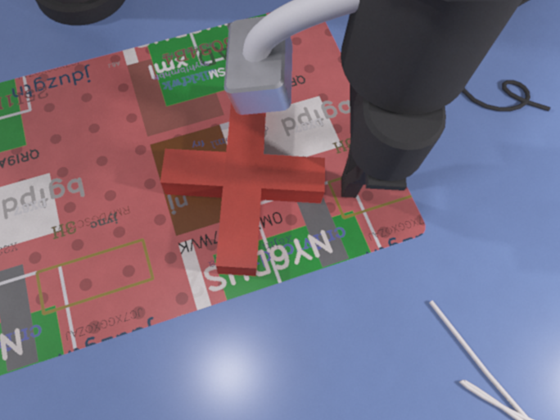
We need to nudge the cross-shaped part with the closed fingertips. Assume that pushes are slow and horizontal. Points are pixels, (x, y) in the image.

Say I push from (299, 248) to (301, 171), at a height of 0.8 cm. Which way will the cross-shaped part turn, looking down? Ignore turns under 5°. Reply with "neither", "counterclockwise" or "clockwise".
counterclockwise
